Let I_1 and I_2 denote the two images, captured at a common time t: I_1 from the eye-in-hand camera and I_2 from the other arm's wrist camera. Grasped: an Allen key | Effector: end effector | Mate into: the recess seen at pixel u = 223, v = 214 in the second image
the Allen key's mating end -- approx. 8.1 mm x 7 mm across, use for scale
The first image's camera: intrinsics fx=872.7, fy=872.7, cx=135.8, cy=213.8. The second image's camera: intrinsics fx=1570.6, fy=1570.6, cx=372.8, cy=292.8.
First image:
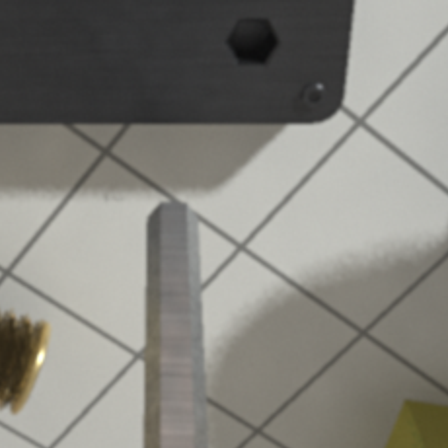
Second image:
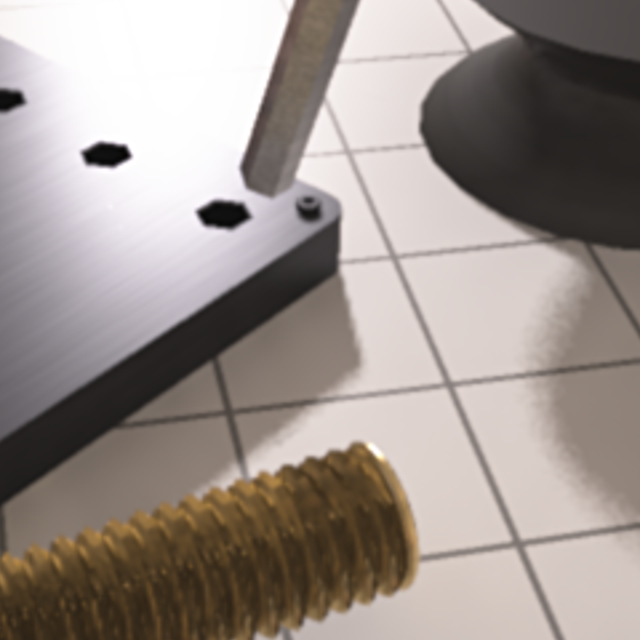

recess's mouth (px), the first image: (252, 44)
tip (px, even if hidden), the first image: (172, 215)
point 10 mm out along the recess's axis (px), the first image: (259, 62)
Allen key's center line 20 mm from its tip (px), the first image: (173, 318)
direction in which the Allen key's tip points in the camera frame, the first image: [0.02, -0.72, 0.70]
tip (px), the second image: (264, 180)
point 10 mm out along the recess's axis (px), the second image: (222, 162)
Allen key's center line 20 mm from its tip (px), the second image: (299, 78)
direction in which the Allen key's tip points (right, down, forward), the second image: [-0.29, 0.62, 0.73]
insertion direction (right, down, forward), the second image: [-0.05, 0.80, 0.60]
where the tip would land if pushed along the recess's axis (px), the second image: (263, 304)
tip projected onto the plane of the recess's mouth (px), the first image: (169, 158)
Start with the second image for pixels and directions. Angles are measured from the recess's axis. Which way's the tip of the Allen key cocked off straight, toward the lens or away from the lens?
Away
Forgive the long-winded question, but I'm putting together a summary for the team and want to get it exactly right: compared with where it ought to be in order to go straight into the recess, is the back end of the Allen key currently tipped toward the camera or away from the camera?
Toward
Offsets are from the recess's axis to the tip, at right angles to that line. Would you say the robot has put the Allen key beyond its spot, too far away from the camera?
No
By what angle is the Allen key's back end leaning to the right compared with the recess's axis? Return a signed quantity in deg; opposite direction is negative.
13
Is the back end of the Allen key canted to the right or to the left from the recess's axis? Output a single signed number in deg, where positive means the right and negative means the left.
13
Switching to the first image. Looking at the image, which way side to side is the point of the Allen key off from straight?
Right
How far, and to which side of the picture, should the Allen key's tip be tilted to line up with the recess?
4° to the left
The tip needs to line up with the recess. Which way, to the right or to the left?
right
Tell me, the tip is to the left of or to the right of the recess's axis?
left
